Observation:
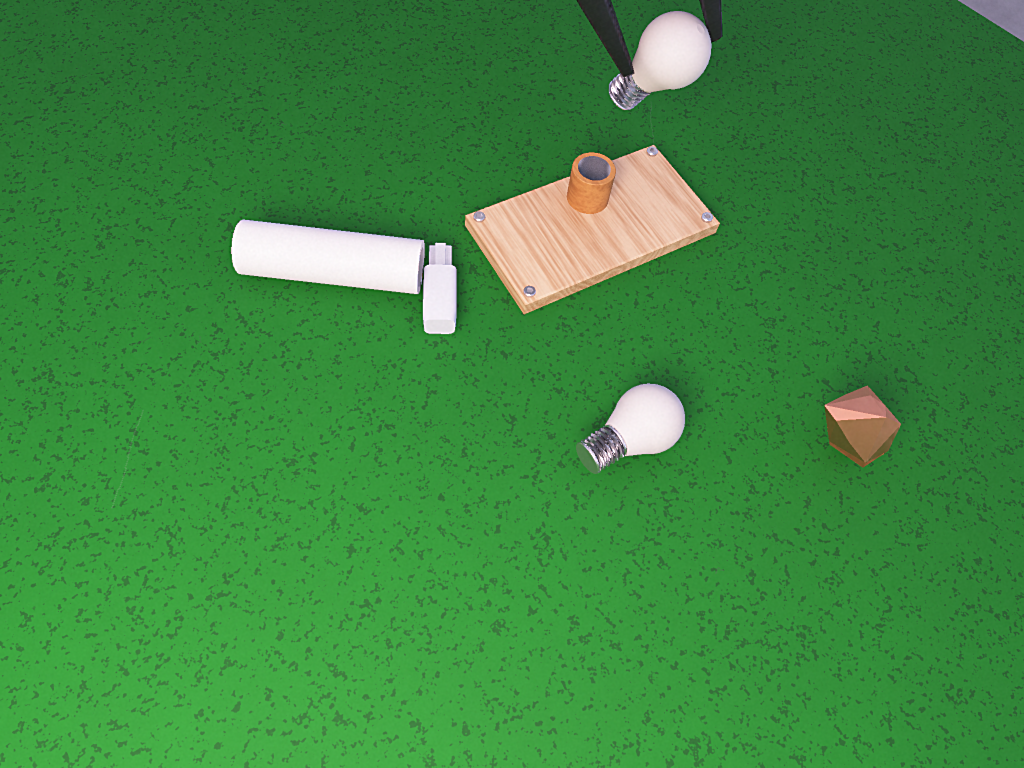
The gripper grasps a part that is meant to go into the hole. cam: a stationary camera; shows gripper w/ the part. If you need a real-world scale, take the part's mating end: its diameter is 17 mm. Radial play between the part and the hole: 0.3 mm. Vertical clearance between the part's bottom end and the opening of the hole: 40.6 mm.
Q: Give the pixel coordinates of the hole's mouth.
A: (594, 168)
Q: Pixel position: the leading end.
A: (620, 95)
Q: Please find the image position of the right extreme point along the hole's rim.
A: (610, 171)
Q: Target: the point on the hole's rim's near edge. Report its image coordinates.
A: (591, 180)
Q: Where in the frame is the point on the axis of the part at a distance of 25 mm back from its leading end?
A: (656, 66)
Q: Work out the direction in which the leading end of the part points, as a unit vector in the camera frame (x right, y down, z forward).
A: [-0.55, 0.25, 0.80]
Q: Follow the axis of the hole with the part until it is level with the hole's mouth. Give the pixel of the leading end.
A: (606, 156)
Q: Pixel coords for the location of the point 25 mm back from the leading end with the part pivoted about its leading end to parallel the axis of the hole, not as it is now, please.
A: (631, 52)
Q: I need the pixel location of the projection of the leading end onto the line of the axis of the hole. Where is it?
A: (608, 107)
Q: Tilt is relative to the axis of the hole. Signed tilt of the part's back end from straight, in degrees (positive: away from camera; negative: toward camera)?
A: -3°
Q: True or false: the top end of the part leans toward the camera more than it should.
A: True
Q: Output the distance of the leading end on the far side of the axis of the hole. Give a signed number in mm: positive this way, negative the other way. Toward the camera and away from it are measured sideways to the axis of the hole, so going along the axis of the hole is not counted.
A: 10.2
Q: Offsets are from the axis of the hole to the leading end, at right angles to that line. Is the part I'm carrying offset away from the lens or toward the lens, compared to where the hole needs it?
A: It's offset away from the lens.
